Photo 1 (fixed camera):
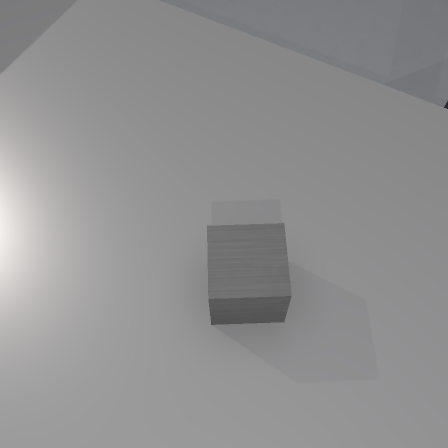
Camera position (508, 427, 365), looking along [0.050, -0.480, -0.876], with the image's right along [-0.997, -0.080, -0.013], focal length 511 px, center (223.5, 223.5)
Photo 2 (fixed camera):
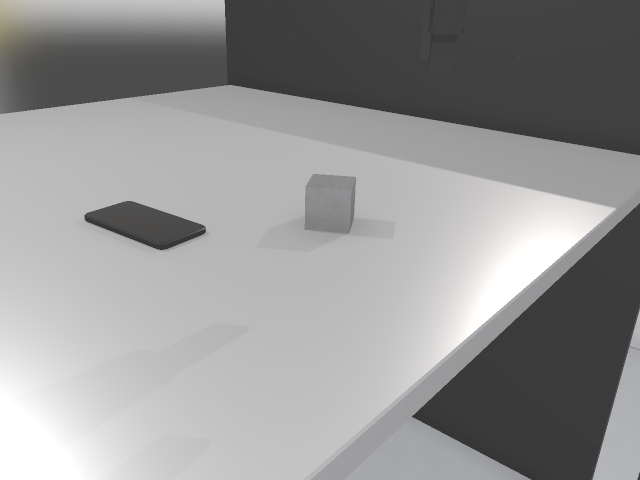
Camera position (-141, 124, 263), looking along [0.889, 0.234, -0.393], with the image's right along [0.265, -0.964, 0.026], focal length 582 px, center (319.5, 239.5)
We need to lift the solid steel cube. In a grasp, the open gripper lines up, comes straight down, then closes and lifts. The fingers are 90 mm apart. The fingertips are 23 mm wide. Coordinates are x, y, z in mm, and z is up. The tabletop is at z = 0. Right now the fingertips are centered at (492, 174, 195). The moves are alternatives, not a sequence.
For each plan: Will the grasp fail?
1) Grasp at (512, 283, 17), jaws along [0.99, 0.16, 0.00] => No.
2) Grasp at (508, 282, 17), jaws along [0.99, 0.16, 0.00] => No.
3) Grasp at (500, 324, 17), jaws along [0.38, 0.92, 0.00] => Yes.
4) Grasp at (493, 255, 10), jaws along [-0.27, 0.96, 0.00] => Yes.
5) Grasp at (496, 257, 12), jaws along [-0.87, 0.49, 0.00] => Yes.
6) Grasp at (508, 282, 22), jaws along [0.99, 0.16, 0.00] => No.
